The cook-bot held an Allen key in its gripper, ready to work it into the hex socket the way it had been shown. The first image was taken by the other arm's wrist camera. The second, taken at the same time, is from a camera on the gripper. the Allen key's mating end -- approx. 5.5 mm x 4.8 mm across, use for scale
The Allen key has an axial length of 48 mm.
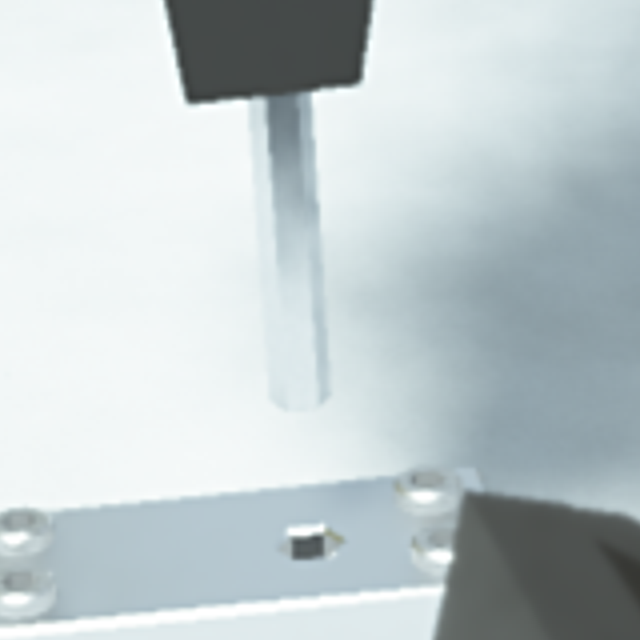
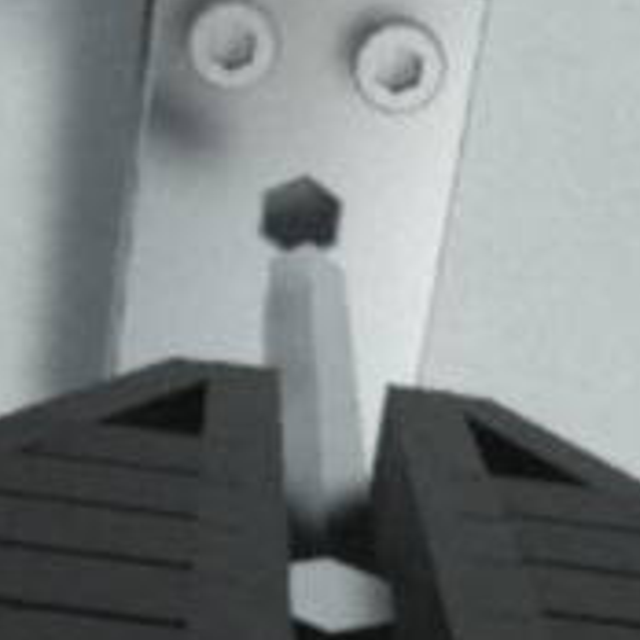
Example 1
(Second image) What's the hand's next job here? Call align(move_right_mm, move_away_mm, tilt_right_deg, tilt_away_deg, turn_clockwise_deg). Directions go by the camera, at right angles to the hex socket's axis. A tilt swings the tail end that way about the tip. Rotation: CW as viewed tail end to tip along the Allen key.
align(0.0, 0.1, 0, 0, 0)

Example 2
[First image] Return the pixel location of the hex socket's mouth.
[309, 543]

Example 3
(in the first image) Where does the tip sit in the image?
[300, 401]

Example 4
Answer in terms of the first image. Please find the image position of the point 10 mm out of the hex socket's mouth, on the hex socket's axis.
[302, 445]

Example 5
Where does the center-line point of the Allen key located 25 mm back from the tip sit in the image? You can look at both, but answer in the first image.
[282, 136]

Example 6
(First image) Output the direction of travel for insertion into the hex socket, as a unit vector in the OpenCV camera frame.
[0.12, 0.89, 0.44]

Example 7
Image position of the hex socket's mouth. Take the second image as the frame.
[300, 219]

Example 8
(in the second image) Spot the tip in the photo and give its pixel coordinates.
[302, 283]

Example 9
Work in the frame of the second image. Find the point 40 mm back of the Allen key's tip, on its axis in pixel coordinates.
[315, 595]

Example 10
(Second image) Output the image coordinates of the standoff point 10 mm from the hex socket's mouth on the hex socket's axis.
[302, 263]

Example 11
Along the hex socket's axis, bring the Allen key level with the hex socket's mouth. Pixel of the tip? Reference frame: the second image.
[300, 218]

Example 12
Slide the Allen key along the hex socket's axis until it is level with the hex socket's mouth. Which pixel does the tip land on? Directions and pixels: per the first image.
[310, 543]
